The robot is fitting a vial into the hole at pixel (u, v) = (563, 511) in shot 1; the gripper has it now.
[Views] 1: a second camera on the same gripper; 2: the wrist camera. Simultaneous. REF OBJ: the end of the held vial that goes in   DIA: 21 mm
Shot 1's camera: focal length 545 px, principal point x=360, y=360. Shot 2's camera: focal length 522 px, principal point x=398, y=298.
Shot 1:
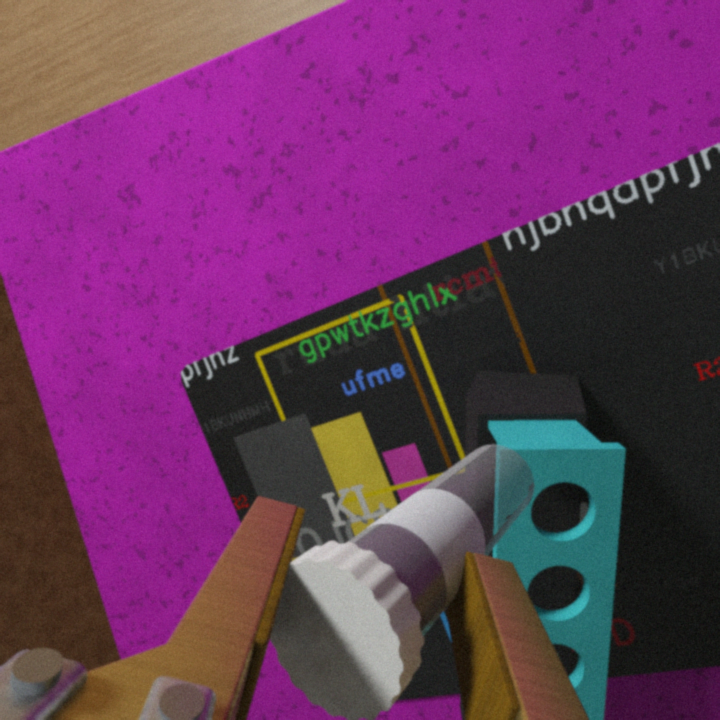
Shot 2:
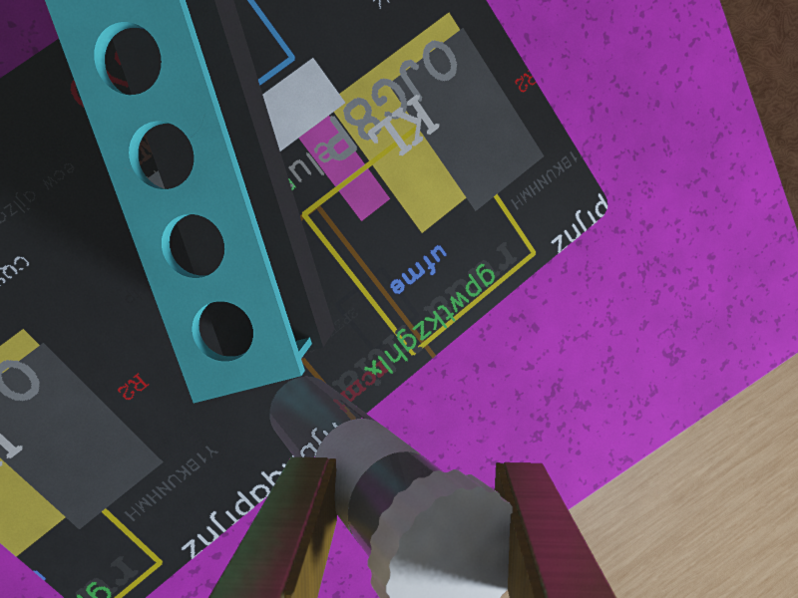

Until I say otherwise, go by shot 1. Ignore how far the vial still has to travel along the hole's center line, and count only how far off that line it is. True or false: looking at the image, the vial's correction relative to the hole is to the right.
True

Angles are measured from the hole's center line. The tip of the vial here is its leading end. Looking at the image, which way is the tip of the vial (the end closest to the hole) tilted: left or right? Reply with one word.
right

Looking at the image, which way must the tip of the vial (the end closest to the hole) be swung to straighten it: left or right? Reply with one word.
left

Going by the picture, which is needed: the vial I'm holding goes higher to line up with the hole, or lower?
lower

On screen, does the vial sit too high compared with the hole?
Yes

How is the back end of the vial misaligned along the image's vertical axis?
Tilted up
